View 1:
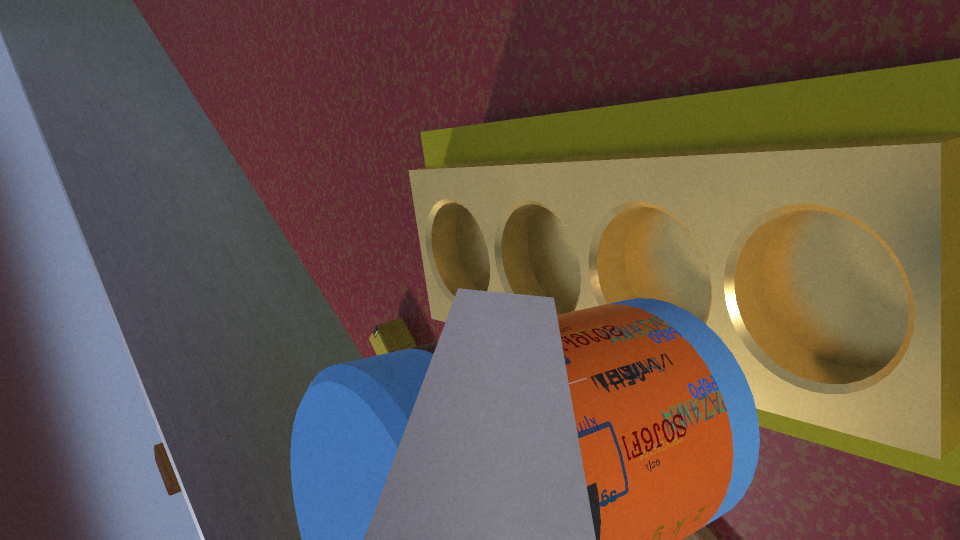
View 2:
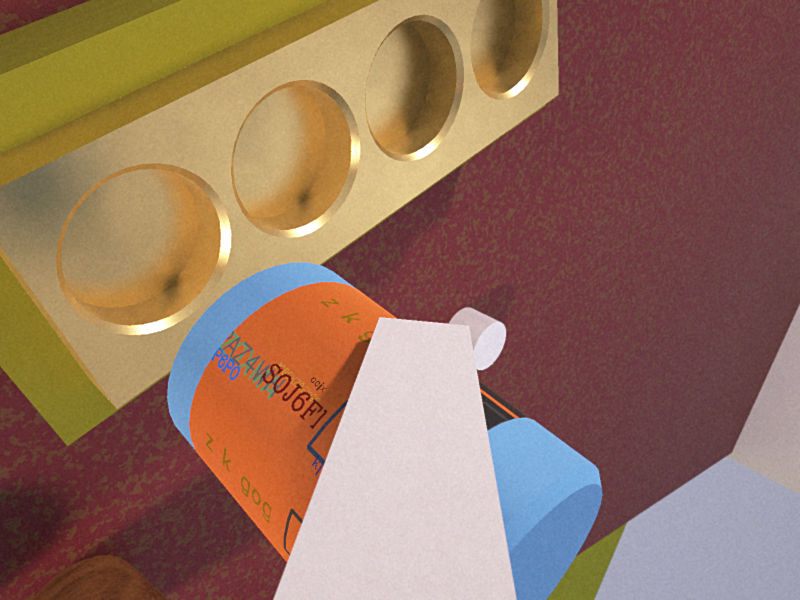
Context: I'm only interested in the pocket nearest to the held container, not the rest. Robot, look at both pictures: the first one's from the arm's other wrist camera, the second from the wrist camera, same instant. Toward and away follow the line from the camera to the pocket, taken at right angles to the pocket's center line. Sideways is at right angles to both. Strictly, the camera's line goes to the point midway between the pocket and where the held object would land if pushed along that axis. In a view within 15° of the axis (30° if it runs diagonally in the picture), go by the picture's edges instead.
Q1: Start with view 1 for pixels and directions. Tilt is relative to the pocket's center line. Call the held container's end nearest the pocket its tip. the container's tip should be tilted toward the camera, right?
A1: yes
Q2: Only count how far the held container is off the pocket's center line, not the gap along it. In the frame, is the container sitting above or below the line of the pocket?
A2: Below
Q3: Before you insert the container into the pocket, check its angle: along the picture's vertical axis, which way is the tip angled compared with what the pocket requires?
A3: Down
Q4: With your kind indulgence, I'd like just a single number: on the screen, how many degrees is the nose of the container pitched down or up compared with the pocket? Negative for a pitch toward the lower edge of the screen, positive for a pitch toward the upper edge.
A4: -4°
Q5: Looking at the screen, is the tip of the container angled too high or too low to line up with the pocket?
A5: Too low
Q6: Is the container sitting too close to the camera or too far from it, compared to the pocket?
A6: Too close
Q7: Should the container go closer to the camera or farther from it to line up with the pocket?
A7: Farther
